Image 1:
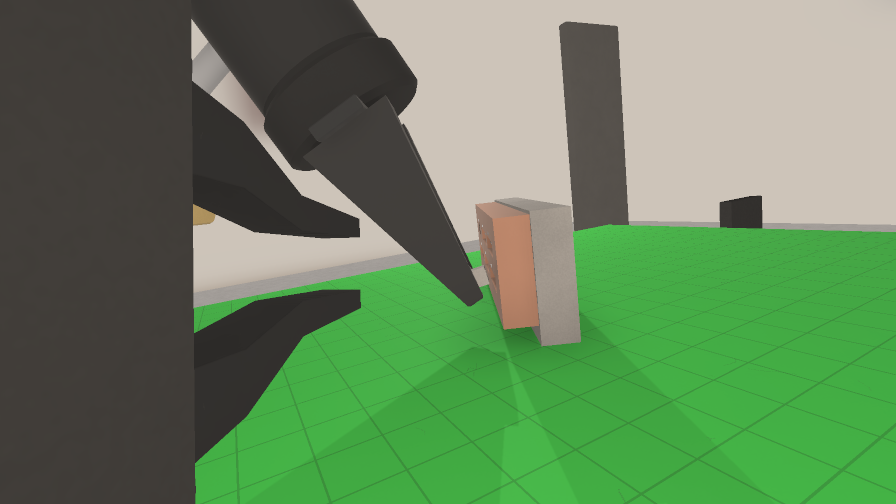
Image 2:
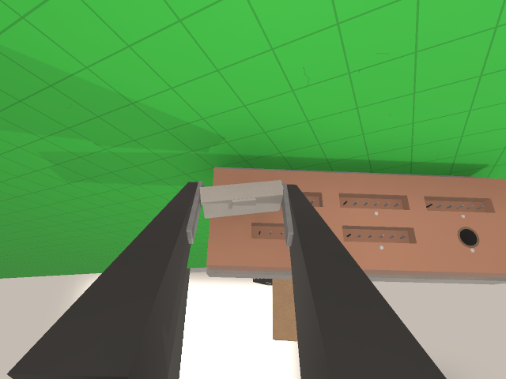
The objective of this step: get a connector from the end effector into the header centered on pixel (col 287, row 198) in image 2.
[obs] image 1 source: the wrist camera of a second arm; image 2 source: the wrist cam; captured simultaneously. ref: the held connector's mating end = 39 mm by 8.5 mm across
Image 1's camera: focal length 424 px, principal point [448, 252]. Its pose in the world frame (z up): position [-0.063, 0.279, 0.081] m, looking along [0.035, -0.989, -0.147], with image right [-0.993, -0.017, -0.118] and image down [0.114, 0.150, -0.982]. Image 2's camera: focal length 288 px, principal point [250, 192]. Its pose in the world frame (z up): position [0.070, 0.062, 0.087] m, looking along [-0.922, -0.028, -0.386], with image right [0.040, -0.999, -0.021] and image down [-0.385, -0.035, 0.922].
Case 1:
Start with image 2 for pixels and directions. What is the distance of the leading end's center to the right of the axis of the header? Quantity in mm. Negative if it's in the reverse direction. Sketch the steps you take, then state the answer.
Leading end at [241, 208], header at [287, 198]
Gap along the axis ≈ 4.7 mm
Pushed straight in, it lands at [241, 210]
Its miss has a component of 41.7 px to the left
Scale that way ≈ 1.82 px/mm
Offset = 41.7 / 1.82 = 22.9 mm
=> -22.9
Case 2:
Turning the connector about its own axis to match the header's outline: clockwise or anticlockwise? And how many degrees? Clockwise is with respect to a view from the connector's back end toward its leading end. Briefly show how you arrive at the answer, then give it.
Across its leading end, its midline runs from [204, 211] to [277, 204]
Matched to the header, that would run from [204, 206] to [278, 209]
So it's rolled about 10° anticlockwise
=> 10° clockwise
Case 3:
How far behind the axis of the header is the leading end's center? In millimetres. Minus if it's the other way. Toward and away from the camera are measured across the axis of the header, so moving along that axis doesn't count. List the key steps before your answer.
Image 2: leading end at [241, 208], header at [287, 198]
Image 1: leading end at [486, 273], header at [492, 277]
Let g be the gap along the axis, d the offset away from image 2's camera, and s the offset to the right in image 2
s ≈ -22.9 mm
In image 2 it looks -14.1 mm out along the axis: 0.4 g + 0.9 d + 0.16 s = -14.1
In image 1 it looks 3.0 mm out along the axis: 1.0 g + 0.03 d + 0.06 s = 3.0
Solving: g = 4.8 mm, d = -13.7 mm
=> -13.7
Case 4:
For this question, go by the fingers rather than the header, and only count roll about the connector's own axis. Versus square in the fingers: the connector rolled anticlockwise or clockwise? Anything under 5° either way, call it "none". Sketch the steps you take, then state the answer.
Across its leading end, its midline runs from [204, 211] to [277, 204]
Square in the fingers, that would run from [204, 206] to [278, 209]
So it's rolled about 10° anticlockwise
=> Anticlockwise
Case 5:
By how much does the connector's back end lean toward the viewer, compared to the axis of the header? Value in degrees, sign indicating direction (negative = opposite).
-13
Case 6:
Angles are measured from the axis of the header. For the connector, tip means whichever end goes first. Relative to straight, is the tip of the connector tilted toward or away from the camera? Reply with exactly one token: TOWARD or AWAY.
TOWARD
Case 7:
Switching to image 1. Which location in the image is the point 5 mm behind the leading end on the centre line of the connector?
[477, 276]
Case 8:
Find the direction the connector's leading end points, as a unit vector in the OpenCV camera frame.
[0.94, -0.32, -0.08]
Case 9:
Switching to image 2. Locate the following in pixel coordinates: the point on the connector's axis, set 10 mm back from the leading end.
[242, 197]
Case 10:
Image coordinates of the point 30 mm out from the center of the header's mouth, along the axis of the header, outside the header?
[297, 174]
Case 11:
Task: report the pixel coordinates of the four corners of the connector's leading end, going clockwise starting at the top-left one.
[203, 205], [275, 197], [279, 211], [204, 218]
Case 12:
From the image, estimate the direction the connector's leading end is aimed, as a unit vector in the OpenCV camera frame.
[-0.06, 0.58, 0.81]
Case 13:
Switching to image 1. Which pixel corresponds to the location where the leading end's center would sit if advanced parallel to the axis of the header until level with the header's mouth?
[495, 272]
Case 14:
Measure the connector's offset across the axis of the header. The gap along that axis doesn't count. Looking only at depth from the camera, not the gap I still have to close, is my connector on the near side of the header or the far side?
It's on the near side.
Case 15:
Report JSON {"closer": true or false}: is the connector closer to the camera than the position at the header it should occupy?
{"closer": true}
